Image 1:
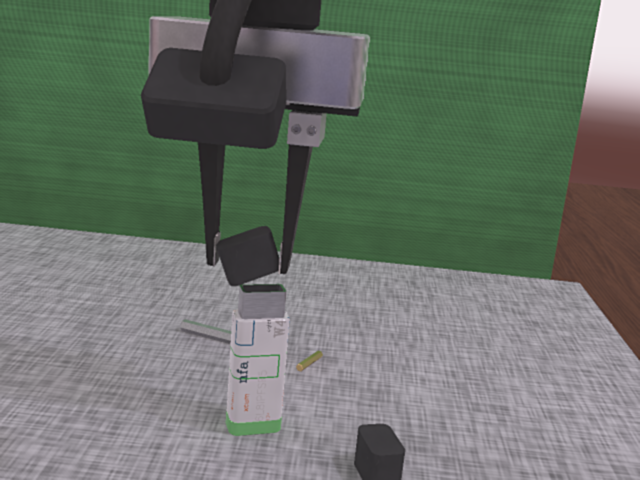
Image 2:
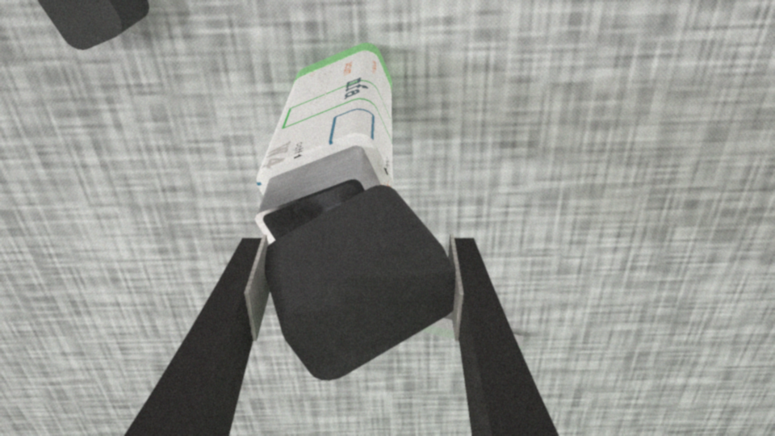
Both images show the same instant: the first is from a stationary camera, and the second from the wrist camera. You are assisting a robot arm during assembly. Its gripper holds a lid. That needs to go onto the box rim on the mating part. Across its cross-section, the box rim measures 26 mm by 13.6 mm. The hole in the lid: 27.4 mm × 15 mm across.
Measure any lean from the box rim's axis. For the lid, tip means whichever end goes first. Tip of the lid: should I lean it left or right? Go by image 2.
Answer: Right.
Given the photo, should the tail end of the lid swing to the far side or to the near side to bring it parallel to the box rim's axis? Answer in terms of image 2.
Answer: Far side
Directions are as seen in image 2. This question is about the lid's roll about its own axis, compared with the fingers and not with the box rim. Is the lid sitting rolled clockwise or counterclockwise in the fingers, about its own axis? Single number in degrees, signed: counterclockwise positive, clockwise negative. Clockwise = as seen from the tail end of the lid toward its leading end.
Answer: 23
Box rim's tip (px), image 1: [262, 288]
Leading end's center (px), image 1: [254, 274]
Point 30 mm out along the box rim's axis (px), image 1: [266, 239]
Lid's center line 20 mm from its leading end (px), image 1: [244, 242]
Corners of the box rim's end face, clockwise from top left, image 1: [238, 284], [281, 283], [287, 291], [243, 292]
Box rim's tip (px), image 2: [317, 220]
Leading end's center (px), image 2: [341, 247]
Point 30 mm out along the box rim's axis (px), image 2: [300, 312]
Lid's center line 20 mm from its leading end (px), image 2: [370, 301]
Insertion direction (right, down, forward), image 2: [0.00, -0.55, 0.84]
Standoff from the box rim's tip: 7.3 mm
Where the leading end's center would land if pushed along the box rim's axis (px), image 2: [343, 228]
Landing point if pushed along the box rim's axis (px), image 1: [253, 285]
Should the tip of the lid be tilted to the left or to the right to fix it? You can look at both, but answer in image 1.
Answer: The tip should be tilted to the left.
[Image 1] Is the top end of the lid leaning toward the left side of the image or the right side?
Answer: Left side
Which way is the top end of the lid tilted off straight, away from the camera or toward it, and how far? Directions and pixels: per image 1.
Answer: Toward the camera, 2 degrees
